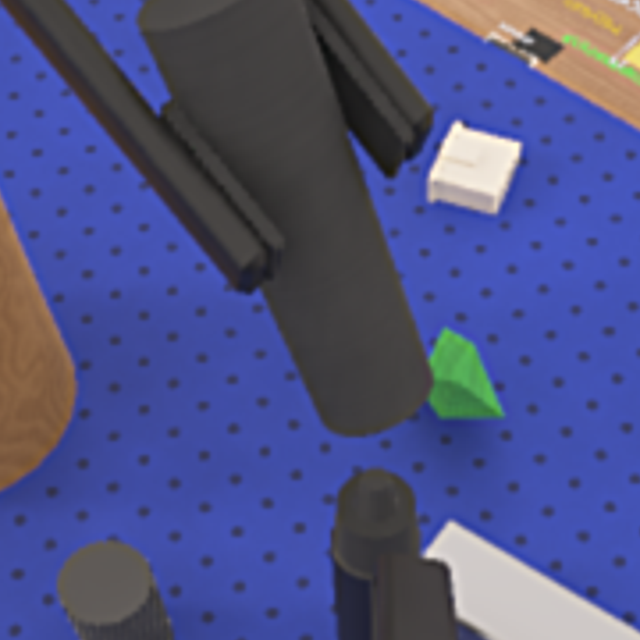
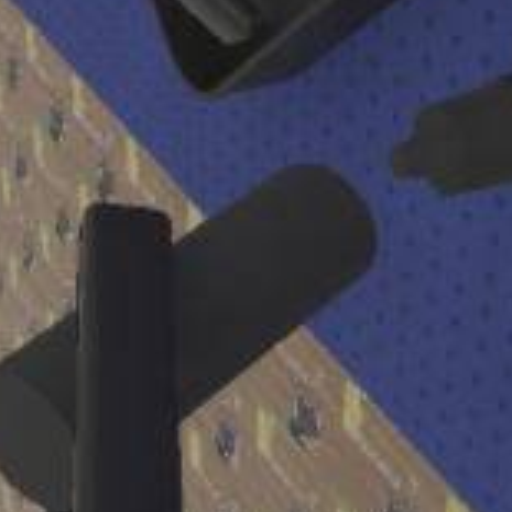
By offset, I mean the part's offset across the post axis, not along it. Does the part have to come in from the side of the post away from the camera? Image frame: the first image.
Yes

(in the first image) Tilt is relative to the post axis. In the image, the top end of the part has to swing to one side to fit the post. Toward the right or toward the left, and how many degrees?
Toward the right, 19°

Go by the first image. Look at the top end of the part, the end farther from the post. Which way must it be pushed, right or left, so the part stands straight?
Right

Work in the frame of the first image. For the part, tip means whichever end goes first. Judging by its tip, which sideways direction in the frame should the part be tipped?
Left

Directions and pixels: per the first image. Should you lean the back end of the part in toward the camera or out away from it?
toward
